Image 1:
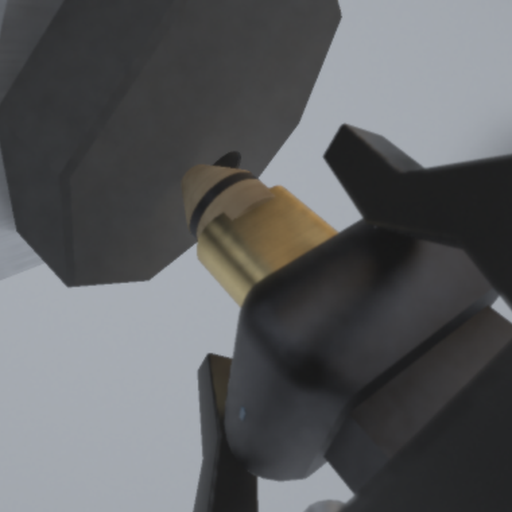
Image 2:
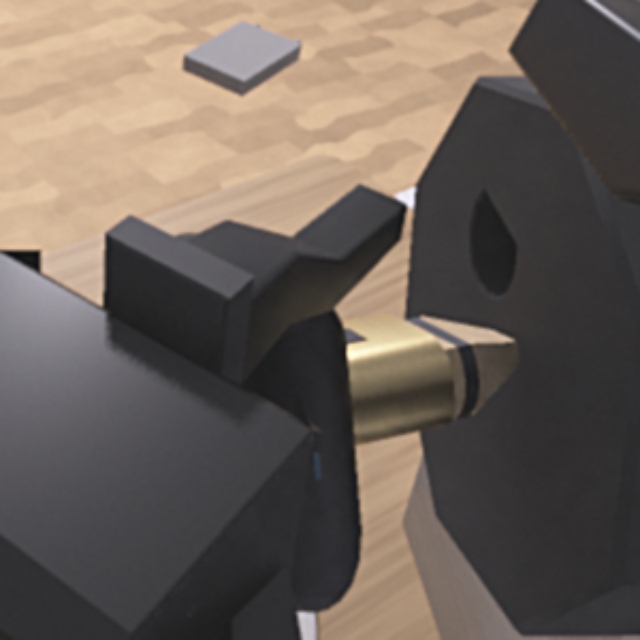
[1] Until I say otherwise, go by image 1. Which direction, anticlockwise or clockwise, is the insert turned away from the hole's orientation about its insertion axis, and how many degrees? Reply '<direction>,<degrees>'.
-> anticlockwise,26

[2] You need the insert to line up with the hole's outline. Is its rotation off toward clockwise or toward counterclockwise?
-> It's off toward counterclockwise.

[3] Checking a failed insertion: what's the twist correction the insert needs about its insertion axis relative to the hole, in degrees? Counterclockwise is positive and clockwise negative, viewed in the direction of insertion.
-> -26°

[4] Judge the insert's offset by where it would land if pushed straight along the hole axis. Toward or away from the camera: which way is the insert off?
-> Toward the camera

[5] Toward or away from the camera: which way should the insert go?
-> Away from the camera

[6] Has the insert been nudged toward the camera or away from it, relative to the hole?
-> Toward it

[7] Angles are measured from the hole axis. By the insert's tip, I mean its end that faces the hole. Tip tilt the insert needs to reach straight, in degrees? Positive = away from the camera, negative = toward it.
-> -13°

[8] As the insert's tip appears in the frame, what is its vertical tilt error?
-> Tip tilted up

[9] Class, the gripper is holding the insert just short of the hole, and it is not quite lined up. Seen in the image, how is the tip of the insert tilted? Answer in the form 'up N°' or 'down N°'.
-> up 5°
